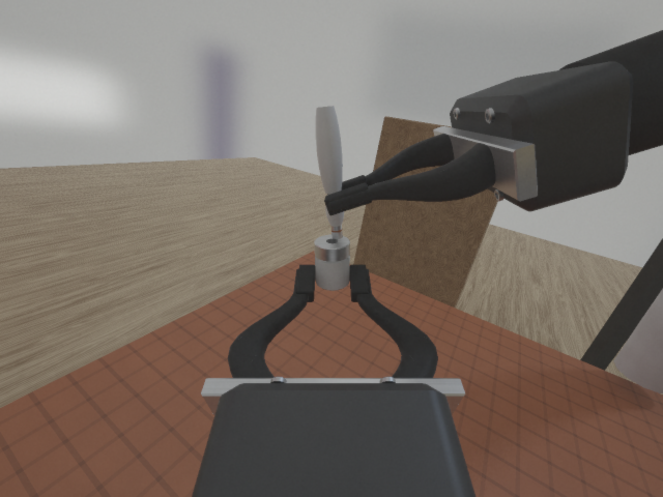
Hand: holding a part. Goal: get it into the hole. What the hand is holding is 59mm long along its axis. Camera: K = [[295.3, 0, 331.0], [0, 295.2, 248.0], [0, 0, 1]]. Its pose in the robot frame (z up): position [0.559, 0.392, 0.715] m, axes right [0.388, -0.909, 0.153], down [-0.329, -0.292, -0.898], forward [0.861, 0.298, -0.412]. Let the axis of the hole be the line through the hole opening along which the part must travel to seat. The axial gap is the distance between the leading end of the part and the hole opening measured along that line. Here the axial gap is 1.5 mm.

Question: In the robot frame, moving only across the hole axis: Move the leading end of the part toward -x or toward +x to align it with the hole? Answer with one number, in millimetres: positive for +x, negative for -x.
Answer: -2
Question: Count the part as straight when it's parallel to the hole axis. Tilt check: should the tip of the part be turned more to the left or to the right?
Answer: left
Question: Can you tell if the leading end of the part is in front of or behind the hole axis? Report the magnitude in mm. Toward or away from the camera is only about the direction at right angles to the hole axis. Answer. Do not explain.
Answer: 1 mm behind
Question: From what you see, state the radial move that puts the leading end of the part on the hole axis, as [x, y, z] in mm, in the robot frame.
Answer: [-2.0, 1.9, -0.4]
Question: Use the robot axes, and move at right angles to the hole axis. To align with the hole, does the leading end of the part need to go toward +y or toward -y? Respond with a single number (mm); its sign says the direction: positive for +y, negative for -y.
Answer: +2
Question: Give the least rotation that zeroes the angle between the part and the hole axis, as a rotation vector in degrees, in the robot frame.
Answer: [4, 2, 0]
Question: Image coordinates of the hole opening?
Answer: (332, 241)
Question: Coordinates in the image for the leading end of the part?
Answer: (337, 237)
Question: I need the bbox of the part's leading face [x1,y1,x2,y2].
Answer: [332, 235, 342, 239]
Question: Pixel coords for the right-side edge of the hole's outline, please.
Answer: (338, 241)
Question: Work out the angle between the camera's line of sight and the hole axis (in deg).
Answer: 66
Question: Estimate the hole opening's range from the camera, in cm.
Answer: 14.6 cm
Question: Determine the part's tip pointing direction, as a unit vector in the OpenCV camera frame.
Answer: [0.09, 0.90, 0.43]
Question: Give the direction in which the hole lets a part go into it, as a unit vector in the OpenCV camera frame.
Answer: [0.01, 0.91, 0.42]
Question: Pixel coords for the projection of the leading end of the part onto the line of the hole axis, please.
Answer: (332, 238)
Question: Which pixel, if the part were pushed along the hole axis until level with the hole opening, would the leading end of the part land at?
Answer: (337, 240)
